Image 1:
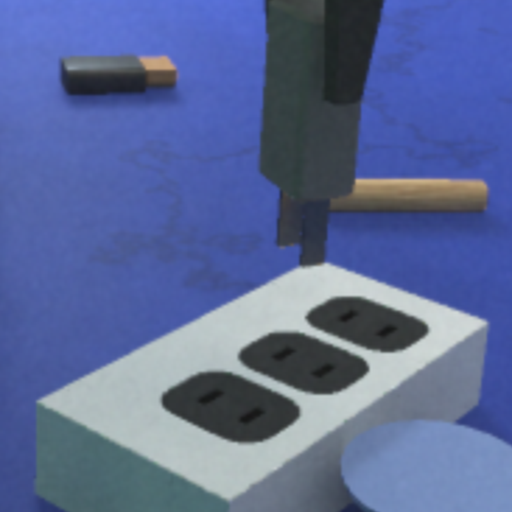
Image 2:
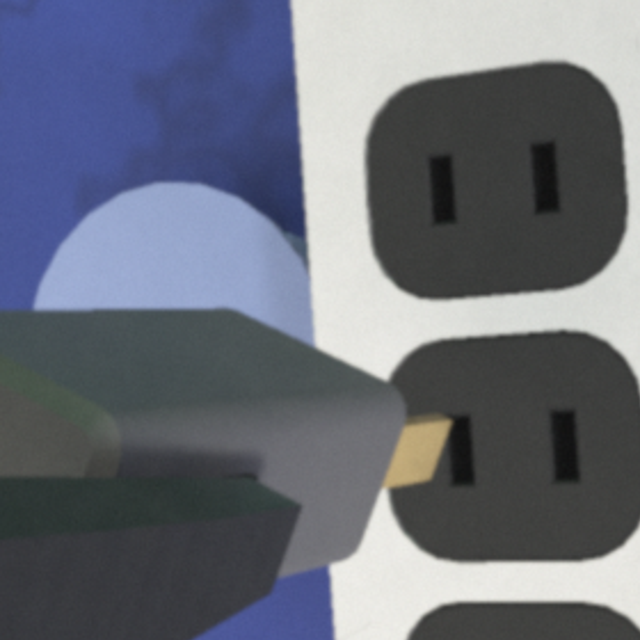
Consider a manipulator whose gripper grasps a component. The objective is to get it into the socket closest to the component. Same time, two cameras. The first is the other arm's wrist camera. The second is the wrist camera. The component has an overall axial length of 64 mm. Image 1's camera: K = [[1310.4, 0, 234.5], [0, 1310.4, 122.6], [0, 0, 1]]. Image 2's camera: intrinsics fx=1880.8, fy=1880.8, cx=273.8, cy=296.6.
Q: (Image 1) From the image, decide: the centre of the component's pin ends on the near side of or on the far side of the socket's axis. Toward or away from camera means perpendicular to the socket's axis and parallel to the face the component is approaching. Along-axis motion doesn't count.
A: Near side
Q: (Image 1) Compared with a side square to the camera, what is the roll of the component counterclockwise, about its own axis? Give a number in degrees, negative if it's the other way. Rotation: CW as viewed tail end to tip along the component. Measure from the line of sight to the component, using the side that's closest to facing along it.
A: 29.5
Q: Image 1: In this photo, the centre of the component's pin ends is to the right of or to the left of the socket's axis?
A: Left
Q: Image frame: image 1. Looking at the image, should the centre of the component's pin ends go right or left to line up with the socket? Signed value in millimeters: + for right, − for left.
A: 2.9
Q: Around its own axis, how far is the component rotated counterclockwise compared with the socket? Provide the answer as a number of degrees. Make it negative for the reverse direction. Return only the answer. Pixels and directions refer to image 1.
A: -26.3
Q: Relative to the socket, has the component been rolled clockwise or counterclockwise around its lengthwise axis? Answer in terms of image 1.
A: Clockwise
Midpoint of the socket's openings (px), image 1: [303, 361]
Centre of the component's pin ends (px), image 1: [299, 255]
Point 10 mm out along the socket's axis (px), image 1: [306, 326]
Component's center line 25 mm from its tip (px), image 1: [306, 161]
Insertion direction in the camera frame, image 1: [-0.05, 0.95, 0.32]
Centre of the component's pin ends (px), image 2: [381, 420]
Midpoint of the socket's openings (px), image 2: [510, 447]
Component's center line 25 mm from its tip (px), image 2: [251, 436]
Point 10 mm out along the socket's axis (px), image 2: [473, 454]
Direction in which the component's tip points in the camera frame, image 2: [0.50, 0.00, 0.86]
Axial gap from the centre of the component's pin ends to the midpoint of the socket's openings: 31.5 mm
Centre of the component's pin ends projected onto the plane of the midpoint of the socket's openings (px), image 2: [508, 404]
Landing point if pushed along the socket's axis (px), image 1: [291, 367]
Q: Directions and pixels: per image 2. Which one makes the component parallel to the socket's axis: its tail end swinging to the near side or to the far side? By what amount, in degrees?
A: 0.0°
